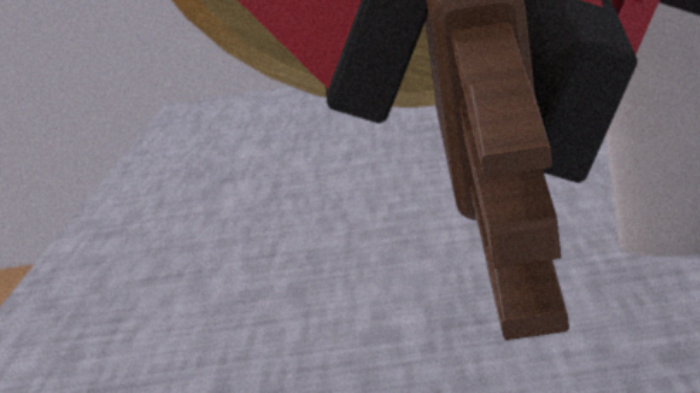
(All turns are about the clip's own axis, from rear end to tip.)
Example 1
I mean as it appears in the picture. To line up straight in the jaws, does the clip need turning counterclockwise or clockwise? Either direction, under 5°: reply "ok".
clockwise
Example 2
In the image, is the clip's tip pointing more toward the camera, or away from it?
toward
